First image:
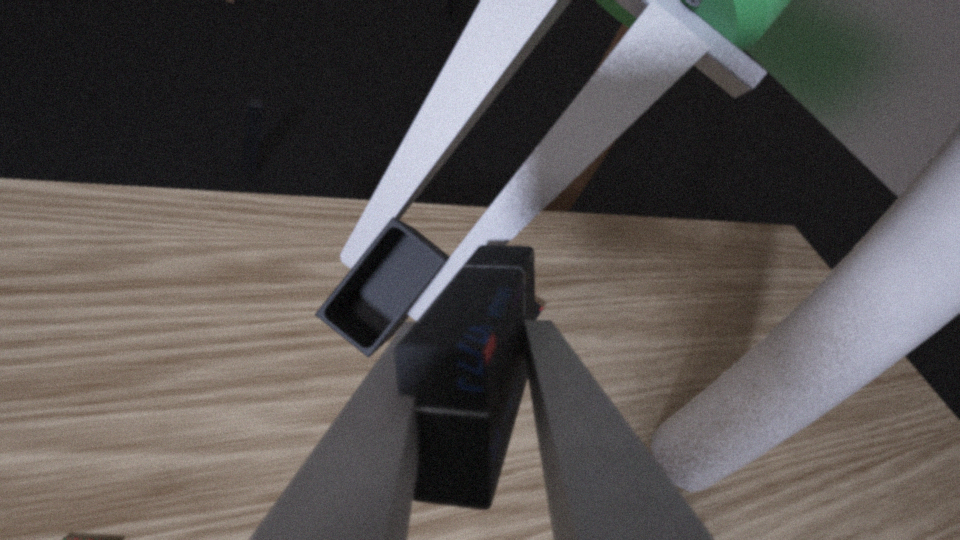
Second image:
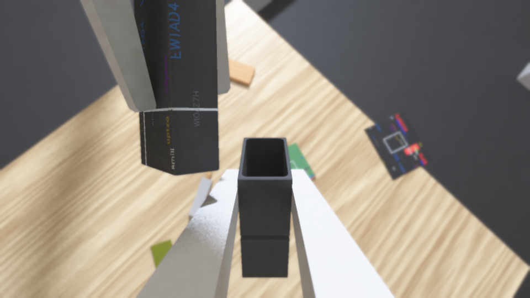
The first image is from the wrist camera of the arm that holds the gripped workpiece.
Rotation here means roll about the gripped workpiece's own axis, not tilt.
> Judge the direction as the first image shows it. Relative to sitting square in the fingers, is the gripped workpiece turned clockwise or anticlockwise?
Anticlockwise
